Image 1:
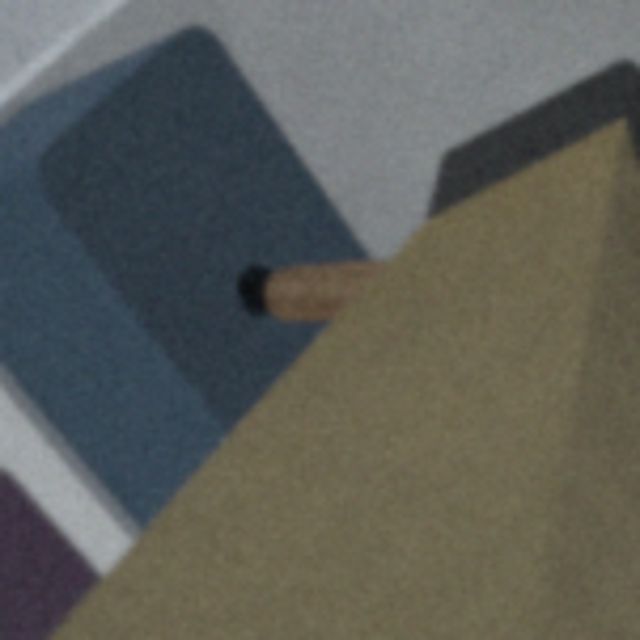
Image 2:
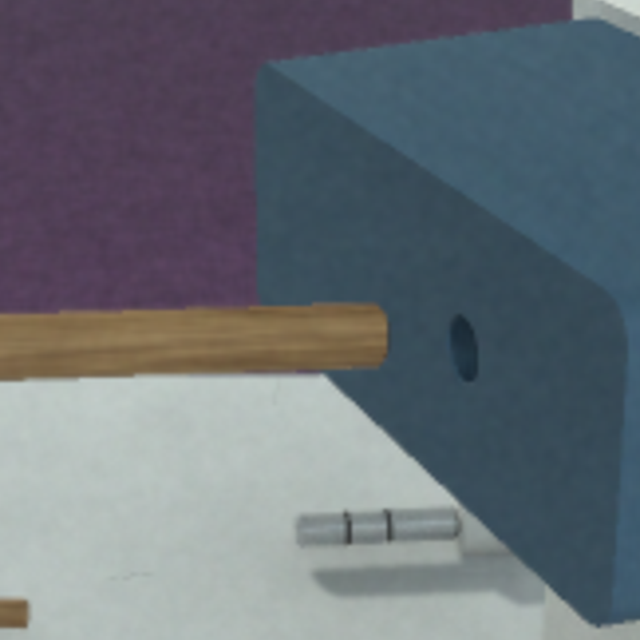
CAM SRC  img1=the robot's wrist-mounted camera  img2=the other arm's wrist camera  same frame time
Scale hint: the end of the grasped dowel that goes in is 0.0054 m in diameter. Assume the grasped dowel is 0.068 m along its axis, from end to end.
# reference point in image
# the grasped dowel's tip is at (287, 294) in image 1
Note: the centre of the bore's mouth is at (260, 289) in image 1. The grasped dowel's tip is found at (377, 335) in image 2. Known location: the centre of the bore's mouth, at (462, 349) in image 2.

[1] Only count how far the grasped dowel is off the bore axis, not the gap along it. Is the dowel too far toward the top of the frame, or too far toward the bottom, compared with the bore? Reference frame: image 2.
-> Too far toward the top

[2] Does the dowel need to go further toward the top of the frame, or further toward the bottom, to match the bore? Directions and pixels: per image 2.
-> Further toward the bottom

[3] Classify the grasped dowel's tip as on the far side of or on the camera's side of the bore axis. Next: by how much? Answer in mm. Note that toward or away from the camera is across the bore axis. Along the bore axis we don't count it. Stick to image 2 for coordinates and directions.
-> Camera's side, 2 mm

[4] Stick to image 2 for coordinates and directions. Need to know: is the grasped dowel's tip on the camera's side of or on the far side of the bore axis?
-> Camera's side

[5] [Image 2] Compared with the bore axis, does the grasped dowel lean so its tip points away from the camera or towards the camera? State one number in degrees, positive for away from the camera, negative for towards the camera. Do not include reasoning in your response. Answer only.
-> 3

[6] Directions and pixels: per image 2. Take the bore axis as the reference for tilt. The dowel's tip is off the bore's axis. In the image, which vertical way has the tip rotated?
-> Down

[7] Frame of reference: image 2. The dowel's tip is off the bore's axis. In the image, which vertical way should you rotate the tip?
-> Up
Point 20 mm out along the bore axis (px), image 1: (383, 265)
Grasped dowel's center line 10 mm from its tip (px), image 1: (342, 290)
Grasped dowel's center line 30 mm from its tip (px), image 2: (30, 347)
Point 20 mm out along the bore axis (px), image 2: (236, 385)
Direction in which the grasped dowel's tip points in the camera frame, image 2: [0.98, -0.04, 0.18]
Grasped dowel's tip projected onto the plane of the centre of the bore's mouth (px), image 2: (466, 321)
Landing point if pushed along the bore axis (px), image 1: (242, 302)
